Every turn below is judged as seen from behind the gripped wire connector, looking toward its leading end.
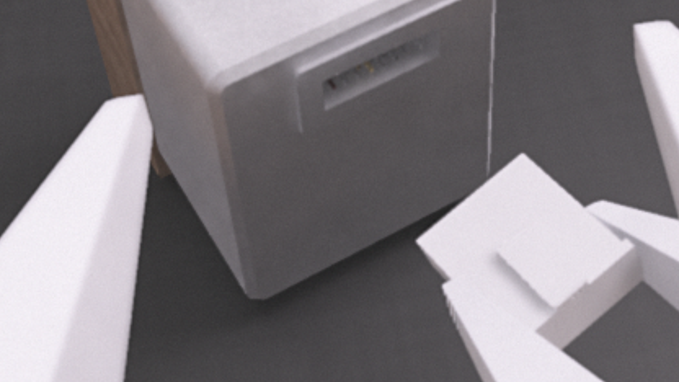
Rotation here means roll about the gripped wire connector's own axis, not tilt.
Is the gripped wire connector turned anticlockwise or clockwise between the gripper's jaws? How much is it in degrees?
16° anticlockwise
